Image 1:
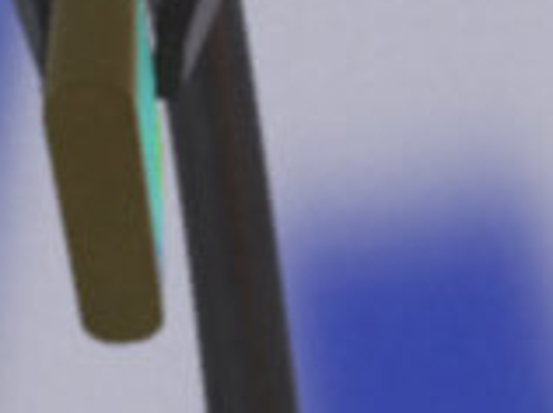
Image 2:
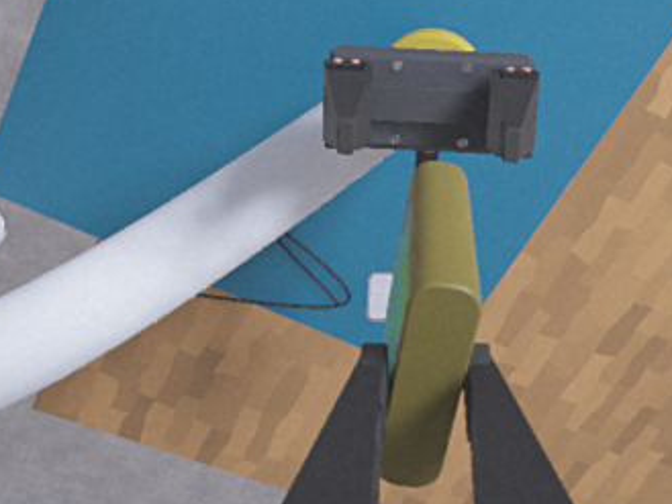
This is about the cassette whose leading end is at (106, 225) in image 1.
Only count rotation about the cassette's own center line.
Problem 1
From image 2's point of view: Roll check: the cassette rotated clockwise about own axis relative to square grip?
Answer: yes
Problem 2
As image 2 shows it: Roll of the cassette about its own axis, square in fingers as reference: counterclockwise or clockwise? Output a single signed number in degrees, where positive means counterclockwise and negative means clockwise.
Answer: -10
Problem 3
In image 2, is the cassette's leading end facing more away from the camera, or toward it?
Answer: away
